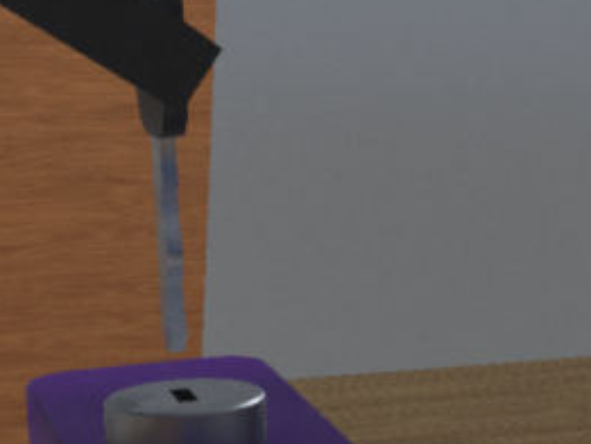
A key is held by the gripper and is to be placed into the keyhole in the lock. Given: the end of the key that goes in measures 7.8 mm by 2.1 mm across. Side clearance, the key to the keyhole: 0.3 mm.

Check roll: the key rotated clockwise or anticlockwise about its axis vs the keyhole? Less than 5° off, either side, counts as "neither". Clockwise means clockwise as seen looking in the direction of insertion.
neither
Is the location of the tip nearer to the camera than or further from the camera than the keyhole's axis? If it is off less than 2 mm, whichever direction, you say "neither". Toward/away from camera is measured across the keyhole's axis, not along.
Further
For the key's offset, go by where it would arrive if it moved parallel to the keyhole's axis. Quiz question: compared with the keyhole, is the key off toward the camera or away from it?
Away from it
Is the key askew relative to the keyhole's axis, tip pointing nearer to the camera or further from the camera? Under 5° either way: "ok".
ok
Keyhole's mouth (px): [183, 395]
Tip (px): [175, 350]
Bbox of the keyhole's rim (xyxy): [168, 388, 199, 403]
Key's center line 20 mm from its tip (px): [167, 198]
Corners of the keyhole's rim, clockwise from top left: [168, 390], [188, 388], [199, 401], [179, 403]
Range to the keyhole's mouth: 34.1 cm
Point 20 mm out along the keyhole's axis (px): [175, 242]
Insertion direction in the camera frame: [0.08, 0.96, 0.28]
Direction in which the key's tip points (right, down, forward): [0.08, 0.96, 0.28]
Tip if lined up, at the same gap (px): [181, 360]
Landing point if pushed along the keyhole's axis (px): [177, 384]
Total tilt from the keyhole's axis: 0°
